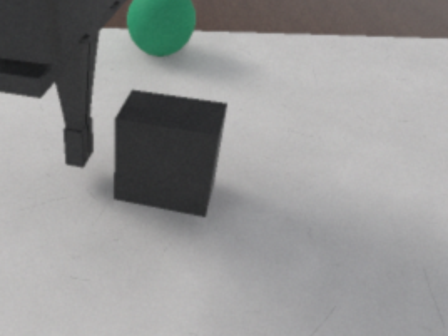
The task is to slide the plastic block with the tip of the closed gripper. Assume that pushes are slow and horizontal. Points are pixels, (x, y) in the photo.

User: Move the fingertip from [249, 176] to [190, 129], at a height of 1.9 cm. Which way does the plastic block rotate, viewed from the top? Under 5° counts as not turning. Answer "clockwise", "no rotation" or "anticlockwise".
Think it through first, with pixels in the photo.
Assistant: In the photo, it goes mostly left.
The center of mass is at [168, 153].
The push's line passes above the center of mass.
Pushing left, above the center of mass, turns it counterclockwise.
Answer: anticlockwise
